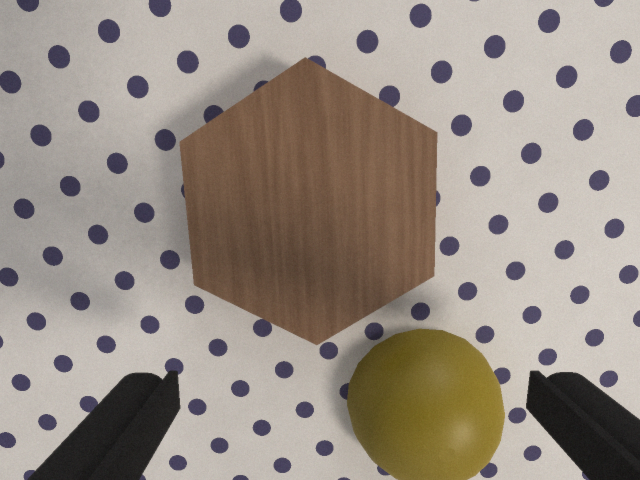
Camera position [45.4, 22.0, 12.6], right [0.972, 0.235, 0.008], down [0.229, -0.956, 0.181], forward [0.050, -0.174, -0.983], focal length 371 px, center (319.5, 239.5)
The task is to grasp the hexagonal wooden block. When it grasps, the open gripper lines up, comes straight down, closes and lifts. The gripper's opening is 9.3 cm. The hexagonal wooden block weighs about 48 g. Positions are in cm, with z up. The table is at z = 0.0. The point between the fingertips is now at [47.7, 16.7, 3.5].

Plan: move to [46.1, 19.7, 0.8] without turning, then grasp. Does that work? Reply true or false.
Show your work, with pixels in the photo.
Open fingertips: [177, 246] and [464, 247]
Their height above the table: 0.8 cm
Way in: clear.
The fingers overlap it by 0.9 cm from their tips.
Width at the pads: 7.3 cm
Once gripped, the pads press on it head-on.
Weight: about 48 g
Center of mass: [311, 208], 1.3 cm horizontally from the middle of where it's gripped
The pads can hold that.
Answer: true

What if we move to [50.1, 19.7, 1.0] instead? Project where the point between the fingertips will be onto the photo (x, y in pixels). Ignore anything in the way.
[441, 277]

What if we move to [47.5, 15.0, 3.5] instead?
[332, 442]

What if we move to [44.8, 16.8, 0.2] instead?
[266, 314]
